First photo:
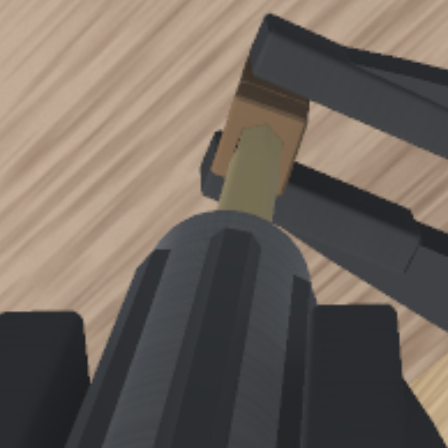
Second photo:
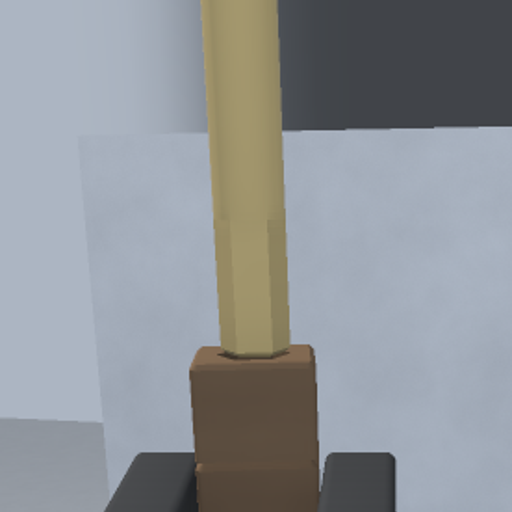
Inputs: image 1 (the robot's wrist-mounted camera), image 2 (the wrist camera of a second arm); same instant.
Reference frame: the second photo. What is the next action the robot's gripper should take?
It's lined up and straight, so push it straight in.
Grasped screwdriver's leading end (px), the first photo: (259, 146)
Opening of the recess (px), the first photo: (259, 147)
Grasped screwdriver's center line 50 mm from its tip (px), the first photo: (225, 303)
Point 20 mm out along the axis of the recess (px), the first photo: (247, 198)
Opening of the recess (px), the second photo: (253, 353)
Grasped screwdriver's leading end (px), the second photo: (255, 351)
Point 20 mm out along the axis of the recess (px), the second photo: (240, 76)
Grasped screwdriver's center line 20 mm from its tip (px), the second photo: (242, 73)
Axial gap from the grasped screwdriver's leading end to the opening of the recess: 0 mm
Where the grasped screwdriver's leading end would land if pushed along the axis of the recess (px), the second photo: (256, 353)
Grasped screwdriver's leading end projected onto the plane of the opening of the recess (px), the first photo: (259, 146)
